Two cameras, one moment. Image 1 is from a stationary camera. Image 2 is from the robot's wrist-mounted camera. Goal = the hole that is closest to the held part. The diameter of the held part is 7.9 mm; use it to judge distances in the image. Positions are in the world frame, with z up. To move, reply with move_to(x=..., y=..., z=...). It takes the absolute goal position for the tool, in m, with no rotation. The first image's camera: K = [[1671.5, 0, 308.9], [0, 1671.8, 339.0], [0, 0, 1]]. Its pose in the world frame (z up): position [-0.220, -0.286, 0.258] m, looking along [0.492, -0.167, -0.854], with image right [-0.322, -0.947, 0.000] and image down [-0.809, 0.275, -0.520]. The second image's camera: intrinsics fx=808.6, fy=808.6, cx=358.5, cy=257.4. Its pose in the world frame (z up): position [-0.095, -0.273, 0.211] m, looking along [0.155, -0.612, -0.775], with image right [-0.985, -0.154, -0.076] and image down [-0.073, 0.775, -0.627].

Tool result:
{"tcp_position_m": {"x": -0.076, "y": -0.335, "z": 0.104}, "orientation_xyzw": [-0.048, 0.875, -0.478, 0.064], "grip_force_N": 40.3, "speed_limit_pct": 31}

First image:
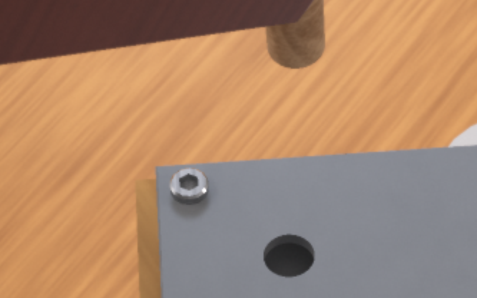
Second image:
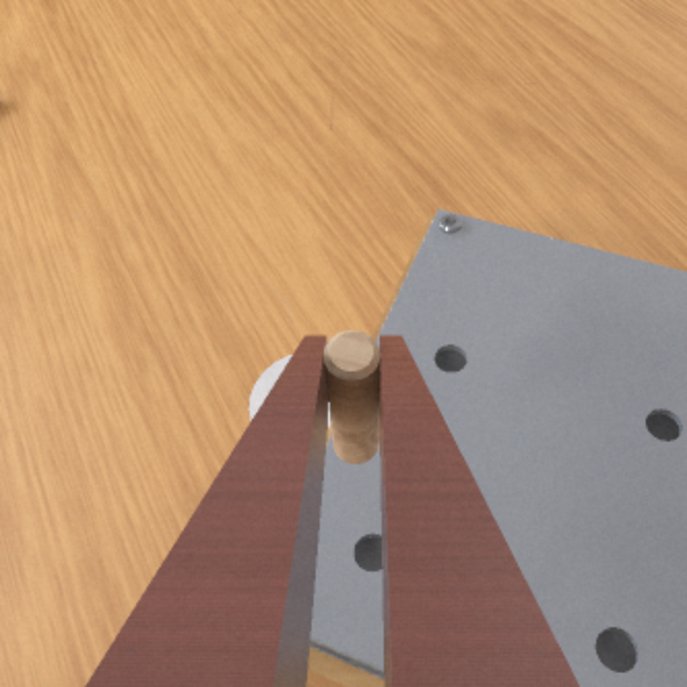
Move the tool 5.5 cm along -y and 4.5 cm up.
move_to(x=-0.076, y=-0.390, z=0.149)
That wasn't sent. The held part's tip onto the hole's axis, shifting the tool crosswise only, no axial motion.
move_to(x=-0.076, y=-0.333, z=0.104)
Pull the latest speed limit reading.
31%
